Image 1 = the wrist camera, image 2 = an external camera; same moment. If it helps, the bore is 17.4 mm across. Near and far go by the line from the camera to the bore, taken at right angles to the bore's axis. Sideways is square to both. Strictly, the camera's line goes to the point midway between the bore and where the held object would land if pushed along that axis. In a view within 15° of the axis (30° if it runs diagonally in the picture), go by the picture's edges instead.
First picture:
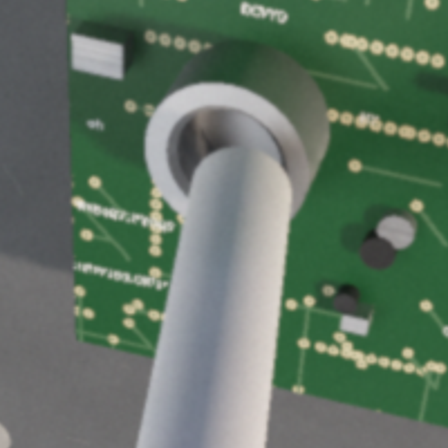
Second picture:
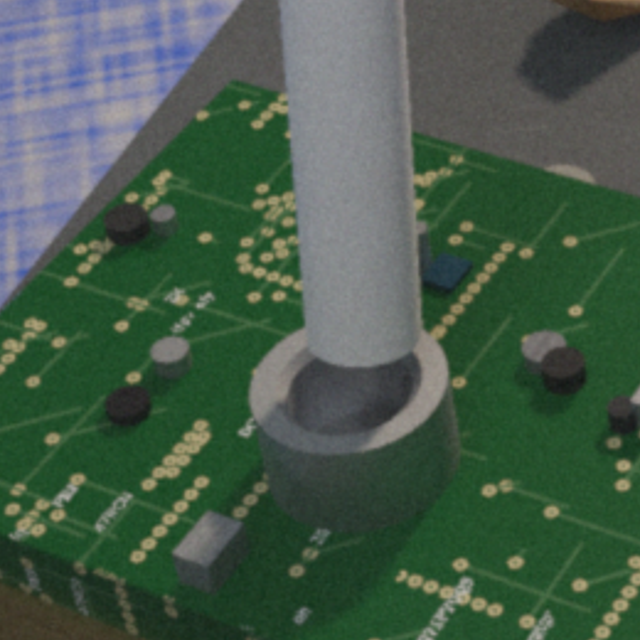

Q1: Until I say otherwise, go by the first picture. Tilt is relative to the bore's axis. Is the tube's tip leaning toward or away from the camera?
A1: It's leaning away from the camera.
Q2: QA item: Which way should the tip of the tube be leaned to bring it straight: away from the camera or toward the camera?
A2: The tip should be leaned 5.0° toward the camera.
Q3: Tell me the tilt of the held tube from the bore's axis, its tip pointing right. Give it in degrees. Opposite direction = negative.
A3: -9.2
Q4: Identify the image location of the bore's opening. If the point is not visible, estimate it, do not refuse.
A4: (226, 163)
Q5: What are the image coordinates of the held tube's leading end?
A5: (241, 192)
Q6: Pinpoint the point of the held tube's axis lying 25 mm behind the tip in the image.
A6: (227, 281)
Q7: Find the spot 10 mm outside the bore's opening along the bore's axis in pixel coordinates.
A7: (209, 195)
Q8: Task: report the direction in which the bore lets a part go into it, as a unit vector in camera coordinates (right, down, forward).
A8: [0.20, -0.69, 0.69]
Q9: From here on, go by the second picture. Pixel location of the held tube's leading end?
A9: (364, 334)
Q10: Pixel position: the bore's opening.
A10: (348, 382)
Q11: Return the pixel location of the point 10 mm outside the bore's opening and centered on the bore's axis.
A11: (338, 329)
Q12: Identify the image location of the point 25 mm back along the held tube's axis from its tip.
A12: (353, 177)
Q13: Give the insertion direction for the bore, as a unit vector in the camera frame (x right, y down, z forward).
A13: [0.05, 0.80, 0.60]
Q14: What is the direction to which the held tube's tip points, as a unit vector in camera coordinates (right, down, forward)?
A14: [-0.01, 0.89, 0.46]
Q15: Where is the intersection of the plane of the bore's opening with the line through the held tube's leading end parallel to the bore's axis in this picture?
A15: (370, 364)
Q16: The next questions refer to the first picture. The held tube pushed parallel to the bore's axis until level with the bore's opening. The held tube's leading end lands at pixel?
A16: (250, 173)
